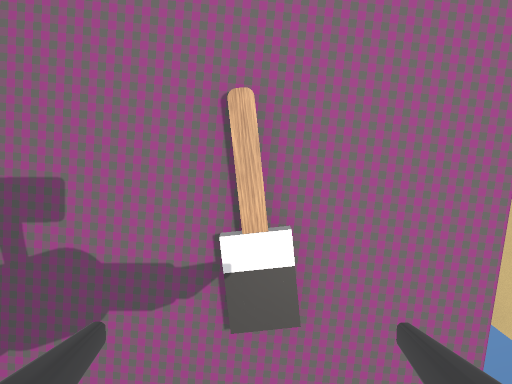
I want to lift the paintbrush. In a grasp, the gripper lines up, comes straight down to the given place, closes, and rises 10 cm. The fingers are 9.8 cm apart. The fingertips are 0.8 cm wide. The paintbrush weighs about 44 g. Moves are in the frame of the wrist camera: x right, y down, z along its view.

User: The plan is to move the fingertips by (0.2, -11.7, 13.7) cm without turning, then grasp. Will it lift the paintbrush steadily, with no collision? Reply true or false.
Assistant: false

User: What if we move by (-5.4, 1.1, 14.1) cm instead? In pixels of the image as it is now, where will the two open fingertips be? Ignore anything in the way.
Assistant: (102, 277) and (247, 278)

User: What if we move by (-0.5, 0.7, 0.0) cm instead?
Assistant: (89, 352) and (380, 353)
